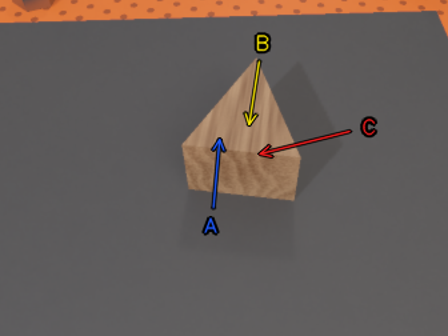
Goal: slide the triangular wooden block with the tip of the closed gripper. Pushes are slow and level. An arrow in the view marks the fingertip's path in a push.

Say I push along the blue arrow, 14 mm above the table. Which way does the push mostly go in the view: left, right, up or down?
up

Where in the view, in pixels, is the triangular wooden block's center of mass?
(246, 140)

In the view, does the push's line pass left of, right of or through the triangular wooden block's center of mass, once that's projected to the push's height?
Left of it

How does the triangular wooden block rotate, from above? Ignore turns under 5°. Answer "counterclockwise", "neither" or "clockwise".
clockwise
